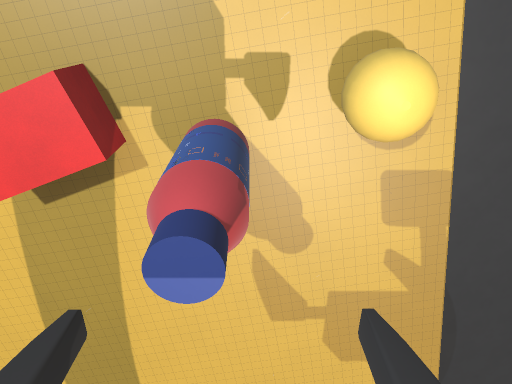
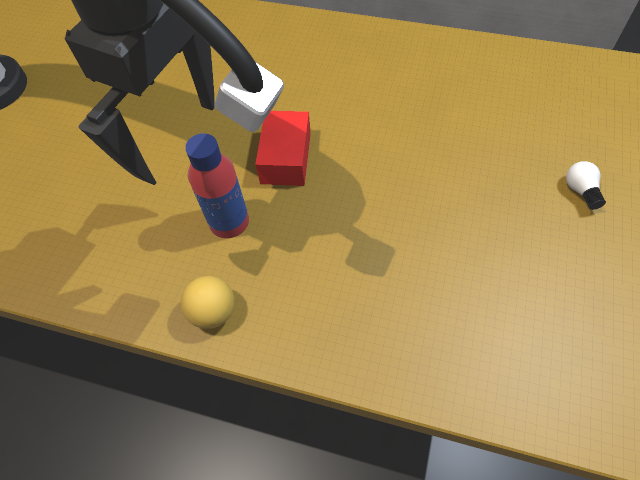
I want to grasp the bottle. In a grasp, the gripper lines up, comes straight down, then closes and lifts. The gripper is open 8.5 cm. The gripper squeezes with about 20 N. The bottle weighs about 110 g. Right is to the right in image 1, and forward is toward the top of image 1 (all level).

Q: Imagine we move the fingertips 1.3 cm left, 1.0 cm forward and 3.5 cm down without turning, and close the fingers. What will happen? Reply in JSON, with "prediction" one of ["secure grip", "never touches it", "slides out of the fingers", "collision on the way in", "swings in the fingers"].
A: {"prediction": "secure grip"}

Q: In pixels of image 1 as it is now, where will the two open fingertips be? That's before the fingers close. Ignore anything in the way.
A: (83, 234) and (305, 234)
